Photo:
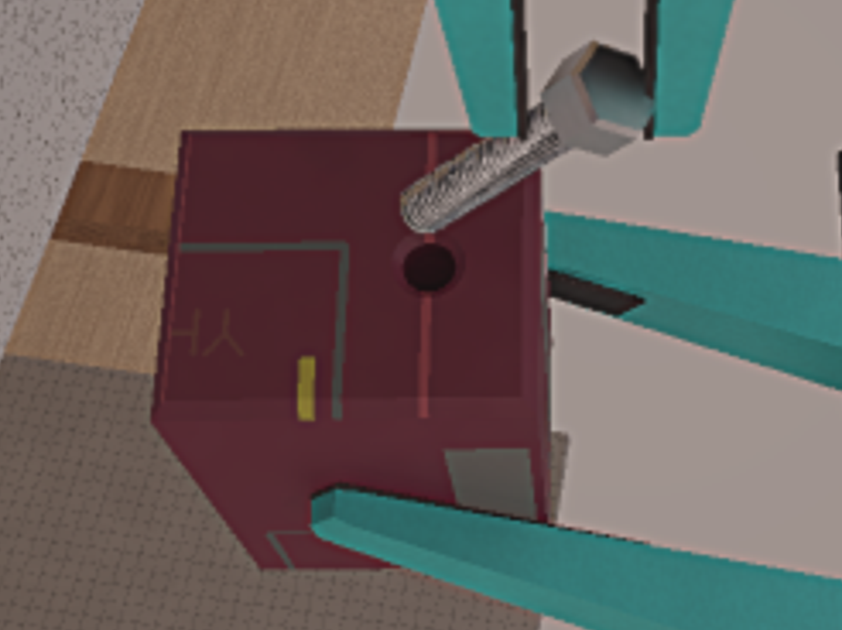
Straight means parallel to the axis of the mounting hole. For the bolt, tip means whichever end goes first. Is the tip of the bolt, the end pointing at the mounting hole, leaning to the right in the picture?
No

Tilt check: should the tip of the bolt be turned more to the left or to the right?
right

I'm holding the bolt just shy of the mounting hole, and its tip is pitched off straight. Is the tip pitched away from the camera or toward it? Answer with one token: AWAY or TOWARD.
AWAY

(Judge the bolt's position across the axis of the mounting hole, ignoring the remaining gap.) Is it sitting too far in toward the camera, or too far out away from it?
Too far out away from it
